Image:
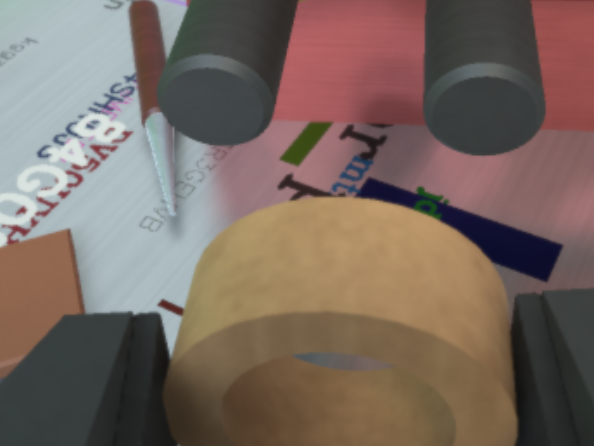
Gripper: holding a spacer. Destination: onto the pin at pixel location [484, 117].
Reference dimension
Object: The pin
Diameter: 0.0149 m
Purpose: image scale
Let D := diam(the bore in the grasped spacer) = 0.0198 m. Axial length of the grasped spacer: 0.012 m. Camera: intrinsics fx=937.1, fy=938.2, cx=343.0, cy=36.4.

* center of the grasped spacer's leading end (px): (348, 307)
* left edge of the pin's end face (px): (432, 115)
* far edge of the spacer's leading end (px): (353, 399)
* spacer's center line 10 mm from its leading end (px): (339, 402)
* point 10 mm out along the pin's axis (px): (487, 175)
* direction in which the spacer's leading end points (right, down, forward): [0.08, -0.58, 0.81]
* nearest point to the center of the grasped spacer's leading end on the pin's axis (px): (497, 333)
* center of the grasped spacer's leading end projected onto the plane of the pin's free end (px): (368, 95)
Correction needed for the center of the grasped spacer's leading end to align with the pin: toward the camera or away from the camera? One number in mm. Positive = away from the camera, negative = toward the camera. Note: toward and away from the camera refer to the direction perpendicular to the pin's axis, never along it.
+3.0
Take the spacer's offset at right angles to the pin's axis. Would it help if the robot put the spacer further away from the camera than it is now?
Yes
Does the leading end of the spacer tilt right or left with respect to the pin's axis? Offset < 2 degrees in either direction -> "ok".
ok
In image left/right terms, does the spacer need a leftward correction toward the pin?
No
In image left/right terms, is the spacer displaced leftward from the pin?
Yes
